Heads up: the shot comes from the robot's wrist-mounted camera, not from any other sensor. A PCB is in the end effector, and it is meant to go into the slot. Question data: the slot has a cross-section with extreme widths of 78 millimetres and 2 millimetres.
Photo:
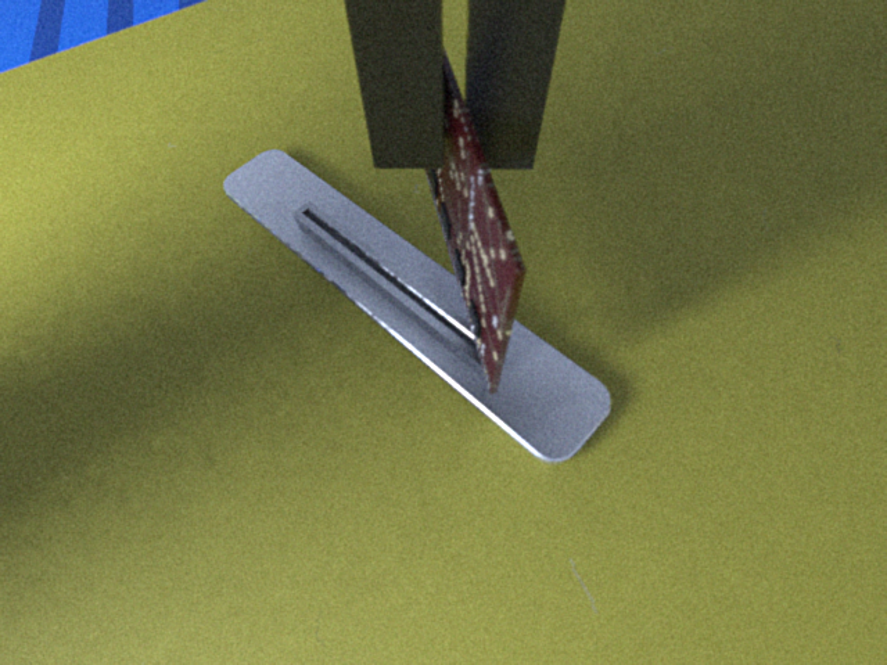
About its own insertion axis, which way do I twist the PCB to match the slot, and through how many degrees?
Counterclockwise, through 32 degrees.
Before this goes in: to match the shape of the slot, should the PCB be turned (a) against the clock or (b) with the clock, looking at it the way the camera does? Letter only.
a
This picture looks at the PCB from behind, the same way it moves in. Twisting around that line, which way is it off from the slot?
Clockwise.
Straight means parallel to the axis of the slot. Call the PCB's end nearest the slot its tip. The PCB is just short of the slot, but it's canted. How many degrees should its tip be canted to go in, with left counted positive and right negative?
-4°
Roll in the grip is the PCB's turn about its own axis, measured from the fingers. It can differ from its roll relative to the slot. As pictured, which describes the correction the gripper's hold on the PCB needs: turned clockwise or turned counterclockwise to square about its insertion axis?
It needs to be turned clockwise.
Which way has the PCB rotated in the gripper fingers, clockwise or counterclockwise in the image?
Counterclockwise
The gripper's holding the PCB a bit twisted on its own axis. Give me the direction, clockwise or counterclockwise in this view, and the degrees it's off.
Counterclockwise, 14°
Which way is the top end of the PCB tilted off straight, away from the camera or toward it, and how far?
Toward the camera, 5 degrees
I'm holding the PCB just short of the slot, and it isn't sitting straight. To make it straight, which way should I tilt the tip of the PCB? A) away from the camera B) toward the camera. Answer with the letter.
B
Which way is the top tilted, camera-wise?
Toward the camera.
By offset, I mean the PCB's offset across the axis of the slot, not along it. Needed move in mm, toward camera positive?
-7.7 mm
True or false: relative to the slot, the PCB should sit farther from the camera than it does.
True
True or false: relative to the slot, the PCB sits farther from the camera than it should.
False
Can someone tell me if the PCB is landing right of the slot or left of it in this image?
It's landing right of it.
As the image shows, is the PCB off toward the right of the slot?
Yes
